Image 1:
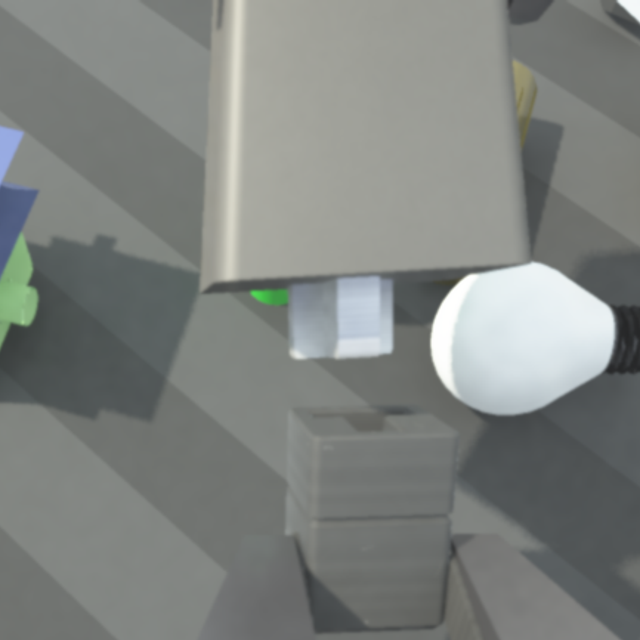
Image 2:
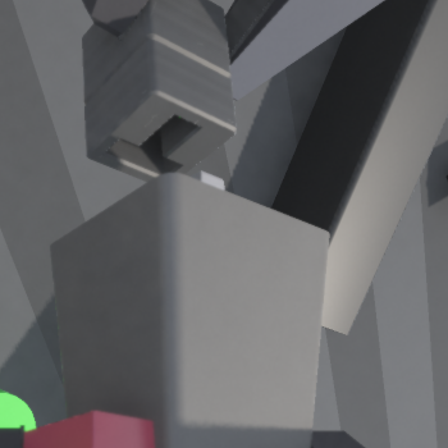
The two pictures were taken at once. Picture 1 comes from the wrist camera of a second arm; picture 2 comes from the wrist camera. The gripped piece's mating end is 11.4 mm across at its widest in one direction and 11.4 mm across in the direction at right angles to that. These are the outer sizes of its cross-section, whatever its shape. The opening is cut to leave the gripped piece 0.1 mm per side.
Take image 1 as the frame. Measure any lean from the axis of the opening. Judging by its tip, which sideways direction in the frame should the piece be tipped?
Left
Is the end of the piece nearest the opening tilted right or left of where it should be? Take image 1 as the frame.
right
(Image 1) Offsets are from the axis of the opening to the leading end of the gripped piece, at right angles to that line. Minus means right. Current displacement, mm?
3 mm
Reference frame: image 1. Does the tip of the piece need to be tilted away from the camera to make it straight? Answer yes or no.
yes
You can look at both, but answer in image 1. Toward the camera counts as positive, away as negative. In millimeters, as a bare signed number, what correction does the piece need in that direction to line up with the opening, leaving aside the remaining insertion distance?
-2
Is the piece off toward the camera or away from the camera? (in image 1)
toward the camera
